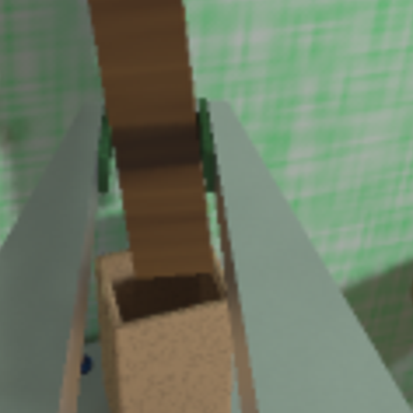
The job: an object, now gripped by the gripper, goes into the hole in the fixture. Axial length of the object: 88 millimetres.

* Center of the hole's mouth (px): [162, 278]
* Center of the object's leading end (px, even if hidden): [174, 260]
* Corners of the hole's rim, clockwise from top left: [105, 261], [200, 240], [222, 295], [121, 320]
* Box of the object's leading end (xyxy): [140, 242, 209, 278]
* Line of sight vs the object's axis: 44°
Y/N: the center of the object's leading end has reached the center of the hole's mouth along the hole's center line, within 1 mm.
No
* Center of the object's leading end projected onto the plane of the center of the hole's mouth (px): [174, 275]
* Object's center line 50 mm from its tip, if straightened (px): [171, 44]
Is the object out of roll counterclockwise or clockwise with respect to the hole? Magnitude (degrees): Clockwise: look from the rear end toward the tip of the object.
Clockwise, 15°
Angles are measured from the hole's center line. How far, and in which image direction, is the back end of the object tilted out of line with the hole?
5° to the left
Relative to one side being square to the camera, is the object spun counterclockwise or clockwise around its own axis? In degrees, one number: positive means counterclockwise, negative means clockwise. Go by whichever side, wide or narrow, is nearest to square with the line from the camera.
-5
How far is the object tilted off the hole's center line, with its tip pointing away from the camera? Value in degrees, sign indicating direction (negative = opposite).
-3
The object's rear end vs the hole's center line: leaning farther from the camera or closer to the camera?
Farther
